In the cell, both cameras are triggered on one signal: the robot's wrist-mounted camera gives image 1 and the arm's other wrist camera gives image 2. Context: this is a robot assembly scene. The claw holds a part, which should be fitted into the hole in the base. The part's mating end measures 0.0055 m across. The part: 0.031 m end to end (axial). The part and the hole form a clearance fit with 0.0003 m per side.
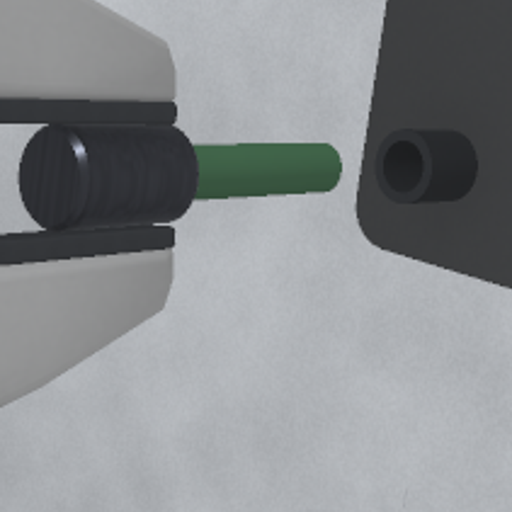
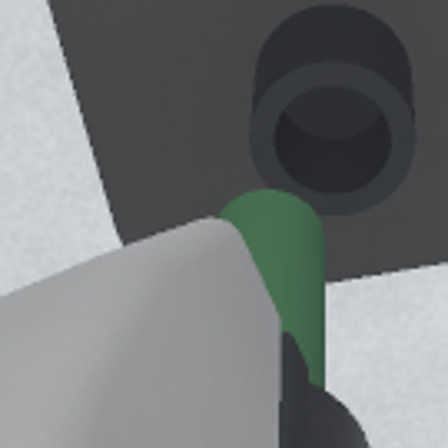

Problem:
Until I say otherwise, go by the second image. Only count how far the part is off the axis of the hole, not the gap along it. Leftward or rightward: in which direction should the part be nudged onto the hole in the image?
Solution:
Rightward
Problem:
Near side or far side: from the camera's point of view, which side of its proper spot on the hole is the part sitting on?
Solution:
Far side
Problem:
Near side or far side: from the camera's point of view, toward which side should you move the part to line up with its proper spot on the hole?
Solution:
Near side
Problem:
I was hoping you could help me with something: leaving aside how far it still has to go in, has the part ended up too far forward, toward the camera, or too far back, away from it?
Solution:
back
